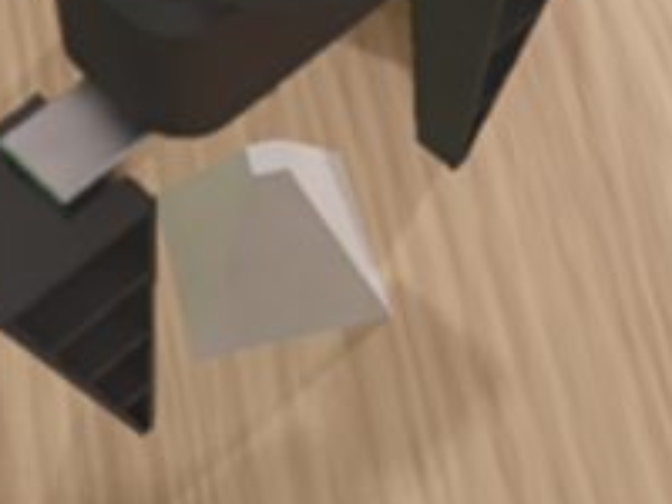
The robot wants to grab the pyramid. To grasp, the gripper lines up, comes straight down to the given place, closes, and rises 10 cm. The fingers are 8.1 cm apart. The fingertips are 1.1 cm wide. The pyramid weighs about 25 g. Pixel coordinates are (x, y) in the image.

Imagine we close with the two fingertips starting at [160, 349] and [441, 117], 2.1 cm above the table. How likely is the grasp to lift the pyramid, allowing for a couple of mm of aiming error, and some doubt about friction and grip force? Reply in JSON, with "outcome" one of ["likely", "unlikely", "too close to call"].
{"outcome": "too close to call"}
